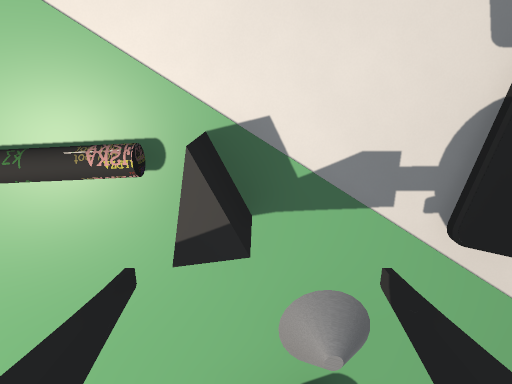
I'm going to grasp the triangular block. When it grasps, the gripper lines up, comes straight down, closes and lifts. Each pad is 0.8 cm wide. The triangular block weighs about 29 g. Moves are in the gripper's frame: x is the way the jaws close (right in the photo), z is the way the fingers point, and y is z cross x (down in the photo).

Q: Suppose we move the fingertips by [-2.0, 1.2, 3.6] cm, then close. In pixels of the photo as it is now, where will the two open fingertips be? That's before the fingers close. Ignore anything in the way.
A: [125, 255] and [308, 255]

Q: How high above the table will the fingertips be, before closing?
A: 1.7 cm

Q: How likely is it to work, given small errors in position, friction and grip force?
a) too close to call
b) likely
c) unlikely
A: c

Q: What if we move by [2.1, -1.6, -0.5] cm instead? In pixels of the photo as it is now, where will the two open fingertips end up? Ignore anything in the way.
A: [186, 241] and [454, 241]
